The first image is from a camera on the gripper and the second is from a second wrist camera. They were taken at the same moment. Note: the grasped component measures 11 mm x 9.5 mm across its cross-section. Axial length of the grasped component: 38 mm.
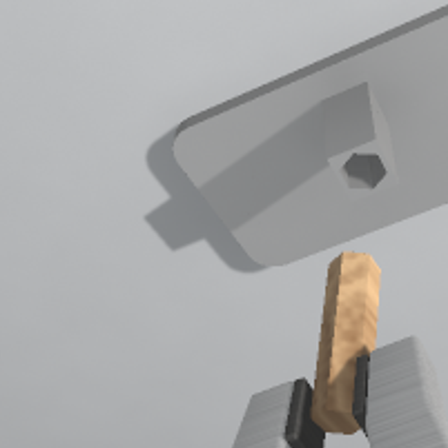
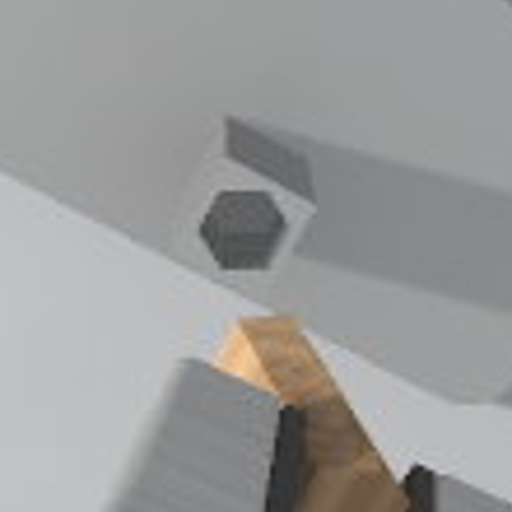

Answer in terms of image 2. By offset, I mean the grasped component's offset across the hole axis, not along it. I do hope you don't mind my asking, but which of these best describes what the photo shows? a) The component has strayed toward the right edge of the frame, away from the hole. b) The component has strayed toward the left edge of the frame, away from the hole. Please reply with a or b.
a

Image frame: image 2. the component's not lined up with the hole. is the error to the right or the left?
to the right

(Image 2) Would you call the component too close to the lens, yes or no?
No

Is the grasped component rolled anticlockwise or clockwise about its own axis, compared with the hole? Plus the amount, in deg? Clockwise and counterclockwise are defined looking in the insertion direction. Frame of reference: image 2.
2° anticlockwise

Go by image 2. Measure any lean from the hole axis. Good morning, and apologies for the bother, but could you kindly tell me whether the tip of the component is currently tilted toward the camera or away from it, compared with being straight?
Toward

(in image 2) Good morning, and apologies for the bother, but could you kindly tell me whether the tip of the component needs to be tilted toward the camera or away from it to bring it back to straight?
Away
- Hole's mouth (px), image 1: (363, 171)
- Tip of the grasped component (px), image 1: (354, 265)
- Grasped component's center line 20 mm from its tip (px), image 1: (347, 343)
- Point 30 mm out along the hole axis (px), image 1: (374, 255)
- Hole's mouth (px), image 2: (244, 230)
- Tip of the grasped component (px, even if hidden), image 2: (263, 356)
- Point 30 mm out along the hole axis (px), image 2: (247, 304)
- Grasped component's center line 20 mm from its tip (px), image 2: (306, 433)
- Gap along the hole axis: 35 mm
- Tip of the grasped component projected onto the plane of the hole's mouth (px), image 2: (257, 264)
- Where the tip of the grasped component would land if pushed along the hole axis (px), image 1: (344, 167)

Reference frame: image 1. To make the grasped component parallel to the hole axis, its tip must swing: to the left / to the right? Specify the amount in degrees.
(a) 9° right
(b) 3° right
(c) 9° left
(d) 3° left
c

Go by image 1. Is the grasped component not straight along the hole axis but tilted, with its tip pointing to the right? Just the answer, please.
Yes
